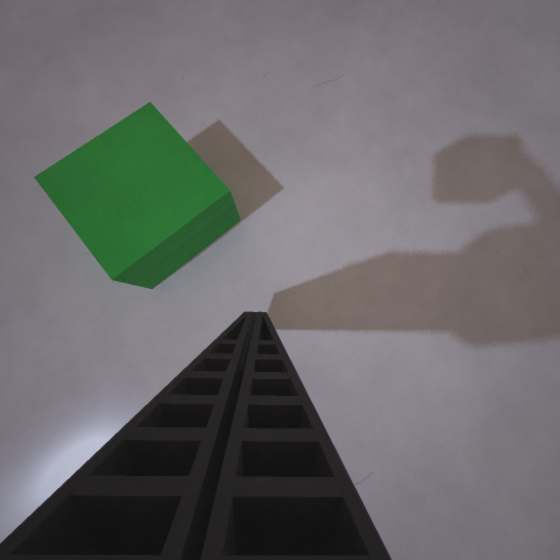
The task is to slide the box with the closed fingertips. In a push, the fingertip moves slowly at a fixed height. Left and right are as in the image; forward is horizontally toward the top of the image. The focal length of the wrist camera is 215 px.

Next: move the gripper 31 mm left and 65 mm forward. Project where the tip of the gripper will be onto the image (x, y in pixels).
(200, 204)

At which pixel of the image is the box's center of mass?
(151, 201)

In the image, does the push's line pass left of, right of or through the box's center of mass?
Right of it

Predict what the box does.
It slides, and turns counterclockwise by about 20° (seen from above).
